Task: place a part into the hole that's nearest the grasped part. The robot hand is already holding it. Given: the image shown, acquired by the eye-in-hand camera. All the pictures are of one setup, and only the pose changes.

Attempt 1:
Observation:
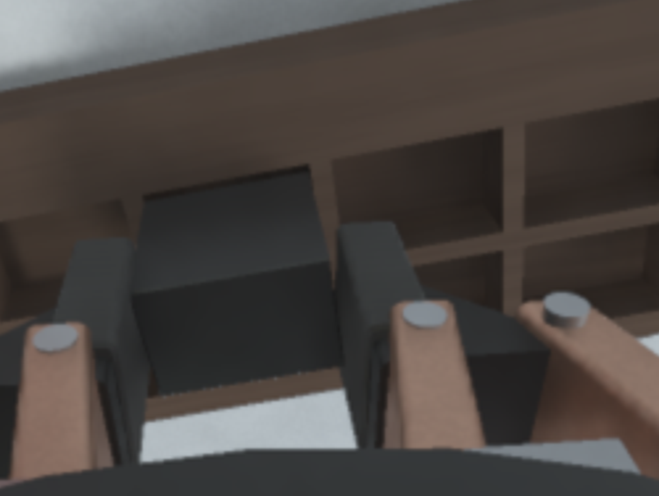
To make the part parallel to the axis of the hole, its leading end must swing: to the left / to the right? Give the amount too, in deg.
0°

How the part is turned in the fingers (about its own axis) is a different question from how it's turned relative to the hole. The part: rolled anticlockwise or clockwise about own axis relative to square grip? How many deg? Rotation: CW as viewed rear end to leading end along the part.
8° anticlockwise

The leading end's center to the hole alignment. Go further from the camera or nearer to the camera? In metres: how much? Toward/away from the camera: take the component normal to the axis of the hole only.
0.0001 m nearer

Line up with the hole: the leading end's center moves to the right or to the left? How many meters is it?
0.0000 m

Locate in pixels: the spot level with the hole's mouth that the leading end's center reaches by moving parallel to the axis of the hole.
[236, 231]

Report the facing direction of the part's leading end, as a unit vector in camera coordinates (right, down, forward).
[-0.04, -0.55, 0.83]

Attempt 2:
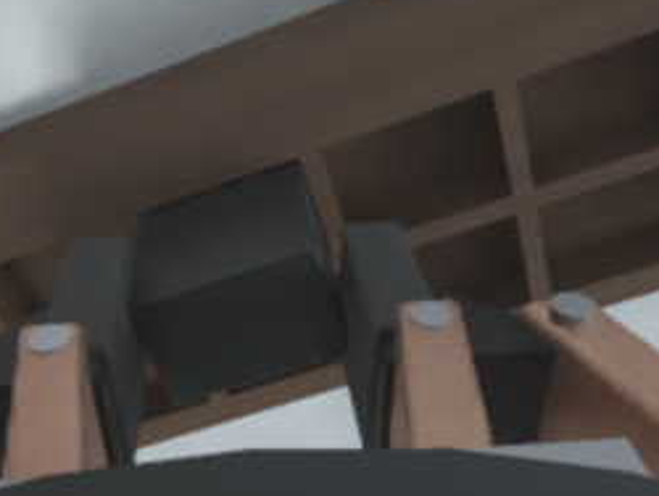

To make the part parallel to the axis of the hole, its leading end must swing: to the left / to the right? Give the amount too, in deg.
0°

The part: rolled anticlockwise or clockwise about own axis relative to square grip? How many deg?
17° anticlockwise

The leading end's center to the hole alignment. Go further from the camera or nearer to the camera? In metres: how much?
0.0000 m

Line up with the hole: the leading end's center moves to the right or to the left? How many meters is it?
0.0000 m

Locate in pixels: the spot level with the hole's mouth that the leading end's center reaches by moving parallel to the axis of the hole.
[237, 235]

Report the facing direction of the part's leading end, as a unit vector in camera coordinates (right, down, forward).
[-0.04, -0.55, 0.84]

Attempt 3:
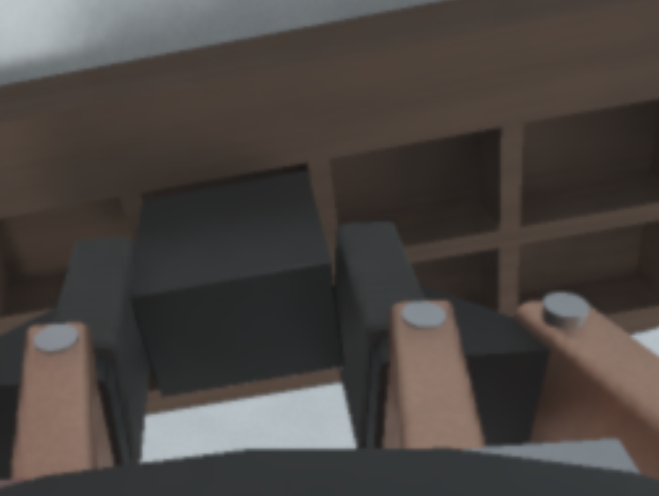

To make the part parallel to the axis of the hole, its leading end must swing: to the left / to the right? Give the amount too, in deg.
0°

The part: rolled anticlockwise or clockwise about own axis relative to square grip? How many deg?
7° anticlockwise

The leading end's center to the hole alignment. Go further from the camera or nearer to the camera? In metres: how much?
0.0002 m further

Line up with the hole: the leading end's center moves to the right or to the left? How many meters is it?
0.0000 m

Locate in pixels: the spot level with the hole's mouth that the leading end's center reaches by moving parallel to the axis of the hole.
[234, 227]

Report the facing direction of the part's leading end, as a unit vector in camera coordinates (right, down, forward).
[-0.05, -0.57, 0.82]

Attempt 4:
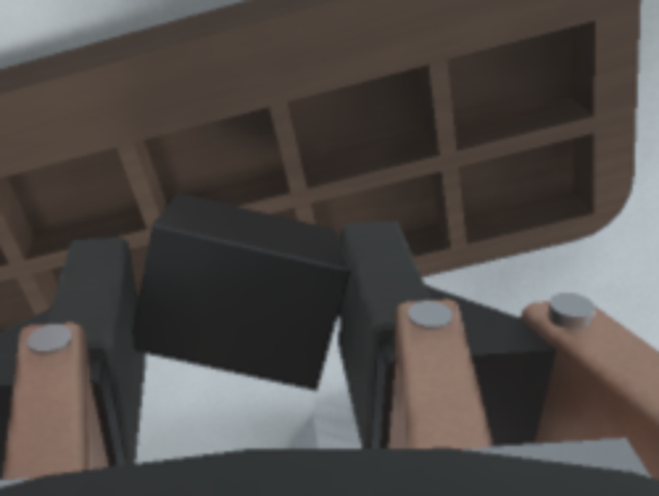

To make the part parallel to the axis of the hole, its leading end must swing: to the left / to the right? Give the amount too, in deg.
4° left

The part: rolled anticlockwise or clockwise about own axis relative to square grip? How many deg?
16° clockwise

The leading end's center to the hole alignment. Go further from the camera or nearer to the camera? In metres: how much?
0.0030 m nearer

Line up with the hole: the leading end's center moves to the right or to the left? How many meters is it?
0.0046 m left

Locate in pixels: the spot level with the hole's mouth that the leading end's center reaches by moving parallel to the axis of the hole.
[238, 182]

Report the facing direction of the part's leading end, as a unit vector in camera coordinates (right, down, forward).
[0.02, -0.30, 0.95]

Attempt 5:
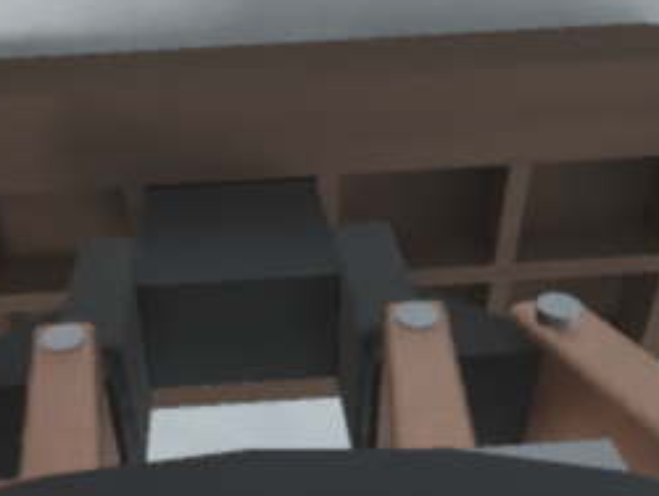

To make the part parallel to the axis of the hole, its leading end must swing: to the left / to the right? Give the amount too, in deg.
0°

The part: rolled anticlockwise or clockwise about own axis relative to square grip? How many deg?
0°

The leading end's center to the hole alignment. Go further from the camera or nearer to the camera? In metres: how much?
0.0000 m

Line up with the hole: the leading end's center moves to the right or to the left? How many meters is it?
0.0000 m

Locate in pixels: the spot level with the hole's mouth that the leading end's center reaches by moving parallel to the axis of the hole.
[235, 233]

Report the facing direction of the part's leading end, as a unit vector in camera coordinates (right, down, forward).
[-0.05, -0.57, 0.82]

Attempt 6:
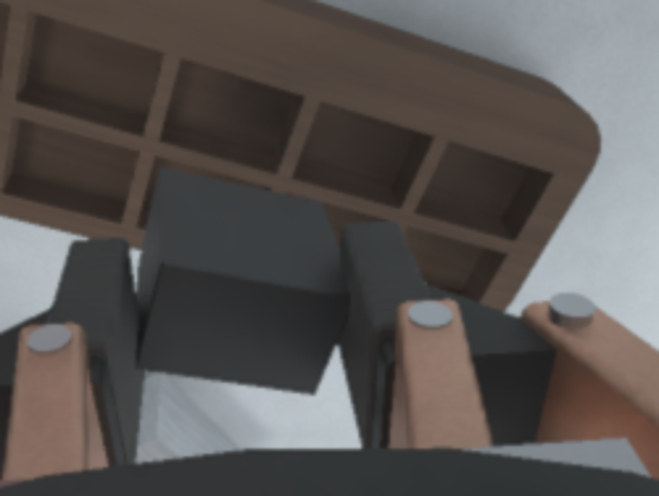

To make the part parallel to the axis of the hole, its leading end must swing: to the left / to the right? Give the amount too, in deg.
3° right

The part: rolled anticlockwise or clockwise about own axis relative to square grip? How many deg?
18° clockwise

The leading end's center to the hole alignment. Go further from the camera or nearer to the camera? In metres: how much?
0.0011 m nearer

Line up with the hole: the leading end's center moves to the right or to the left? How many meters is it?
0.0017 m right

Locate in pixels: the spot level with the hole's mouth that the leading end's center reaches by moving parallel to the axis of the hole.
[223, 124]

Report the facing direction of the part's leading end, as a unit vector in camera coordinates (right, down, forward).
[-0.11, -0.58, 0.81]

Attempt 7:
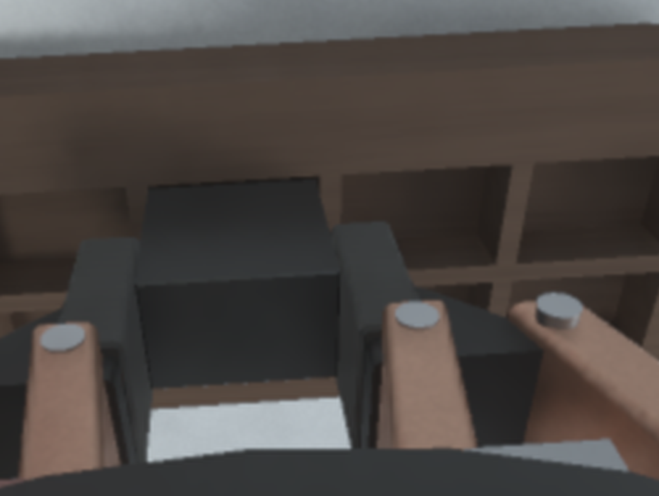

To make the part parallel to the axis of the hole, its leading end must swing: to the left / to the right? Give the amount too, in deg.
0°

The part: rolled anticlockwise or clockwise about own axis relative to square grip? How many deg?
0°

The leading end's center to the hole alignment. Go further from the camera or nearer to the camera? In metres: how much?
0.0001 m further

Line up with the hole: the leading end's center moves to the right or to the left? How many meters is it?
0.0004 m right

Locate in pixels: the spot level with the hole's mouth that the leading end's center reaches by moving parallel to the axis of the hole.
[235, 232]

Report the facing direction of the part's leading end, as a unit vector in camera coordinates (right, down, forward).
[-0.05, -0.57, 0.82]

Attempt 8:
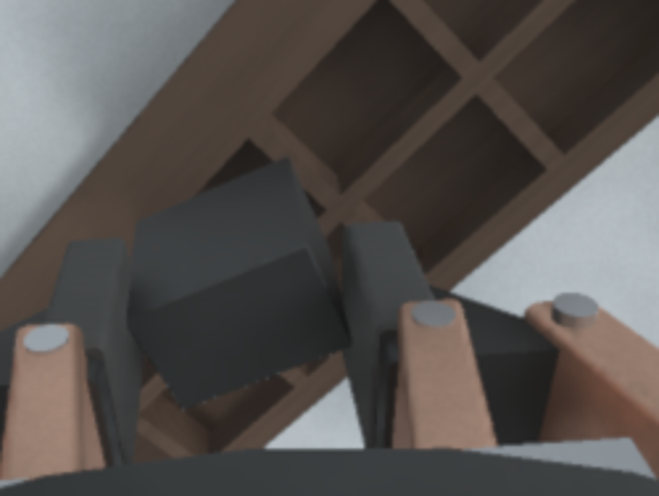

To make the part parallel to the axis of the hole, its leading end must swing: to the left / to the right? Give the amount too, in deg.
6° right

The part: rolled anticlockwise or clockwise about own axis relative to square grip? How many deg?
22° anticlockwise

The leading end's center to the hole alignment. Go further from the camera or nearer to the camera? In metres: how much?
0.0032 m further

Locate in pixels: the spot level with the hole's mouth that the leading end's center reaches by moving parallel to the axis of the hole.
[237, 210]

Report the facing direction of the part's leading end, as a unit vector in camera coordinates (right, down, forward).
[-0.05, -0.57, 0.82]
